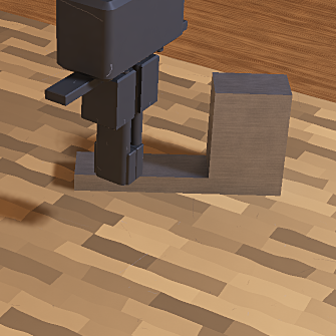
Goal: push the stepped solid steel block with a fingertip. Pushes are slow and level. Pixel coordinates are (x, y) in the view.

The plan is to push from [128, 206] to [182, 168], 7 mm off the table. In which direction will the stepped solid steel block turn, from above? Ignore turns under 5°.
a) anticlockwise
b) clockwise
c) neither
b
